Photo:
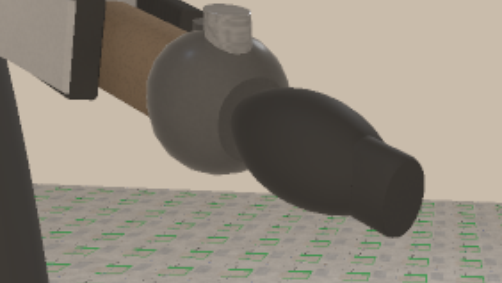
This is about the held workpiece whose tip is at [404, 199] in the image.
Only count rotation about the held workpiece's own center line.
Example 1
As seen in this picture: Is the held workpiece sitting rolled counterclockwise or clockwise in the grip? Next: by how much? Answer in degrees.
11° counterclockwise
